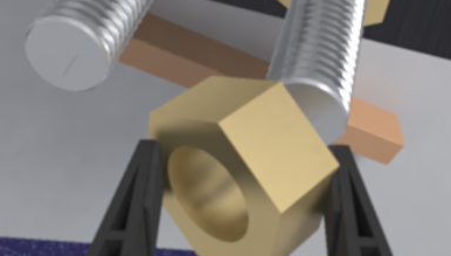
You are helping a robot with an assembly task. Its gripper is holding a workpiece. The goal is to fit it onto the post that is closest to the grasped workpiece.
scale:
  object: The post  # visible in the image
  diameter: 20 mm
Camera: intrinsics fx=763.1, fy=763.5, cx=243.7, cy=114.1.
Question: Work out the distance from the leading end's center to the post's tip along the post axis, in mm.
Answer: 14 mm
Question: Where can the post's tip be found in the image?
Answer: (302, 117)
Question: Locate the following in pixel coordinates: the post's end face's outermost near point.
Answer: (311, 84)
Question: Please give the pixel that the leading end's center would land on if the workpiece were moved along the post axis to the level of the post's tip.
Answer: (278, 107)
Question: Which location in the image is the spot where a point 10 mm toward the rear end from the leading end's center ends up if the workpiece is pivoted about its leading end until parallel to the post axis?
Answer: (256, 185)
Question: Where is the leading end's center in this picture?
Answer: (266, 151)
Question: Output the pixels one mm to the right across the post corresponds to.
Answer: 4.7
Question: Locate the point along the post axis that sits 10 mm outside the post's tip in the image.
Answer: (295, 147)
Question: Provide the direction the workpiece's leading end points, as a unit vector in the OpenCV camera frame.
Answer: [0.66, -0.44, 0.61]
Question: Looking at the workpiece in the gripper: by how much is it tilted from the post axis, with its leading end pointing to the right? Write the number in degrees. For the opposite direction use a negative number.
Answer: 29
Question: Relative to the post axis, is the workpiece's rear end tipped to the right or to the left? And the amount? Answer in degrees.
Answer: Left, 29°
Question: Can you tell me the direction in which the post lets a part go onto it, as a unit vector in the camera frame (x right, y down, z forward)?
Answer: [0.20, -0.61, 0.77]
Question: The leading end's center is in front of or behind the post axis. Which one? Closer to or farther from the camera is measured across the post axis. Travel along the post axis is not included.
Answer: In front
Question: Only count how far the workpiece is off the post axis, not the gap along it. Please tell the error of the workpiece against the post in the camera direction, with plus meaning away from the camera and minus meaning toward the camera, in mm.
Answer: -1 mm
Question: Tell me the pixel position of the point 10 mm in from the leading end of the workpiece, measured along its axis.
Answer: (232, 176)
